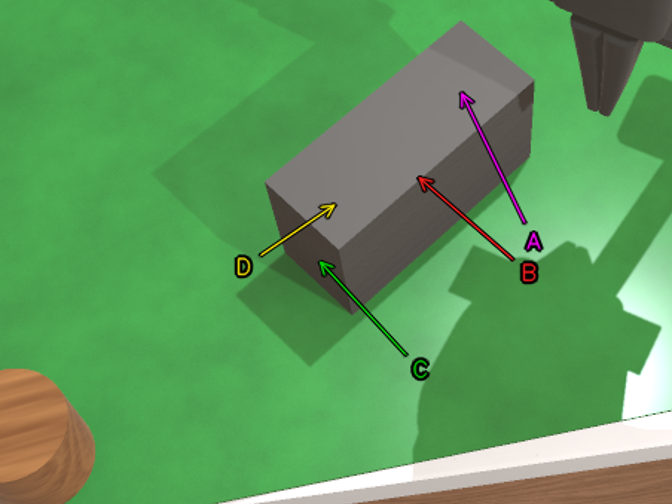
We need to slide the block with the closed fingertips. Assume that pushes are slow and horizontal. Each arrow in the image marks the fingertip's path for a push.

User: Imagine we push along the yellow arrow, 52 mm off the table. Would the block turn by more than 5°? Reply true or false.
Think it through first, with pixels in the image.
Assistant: The push goes from (260, 255) to (333, 205).
In the image, it goes mostly right.
The center of mass is at (406, 168). Projected to the push's height, it's at (405, 155).
The push's line passes through the center of mass.
Pushing right, through the center of mass, slides it with almost no turn.
Answer: false
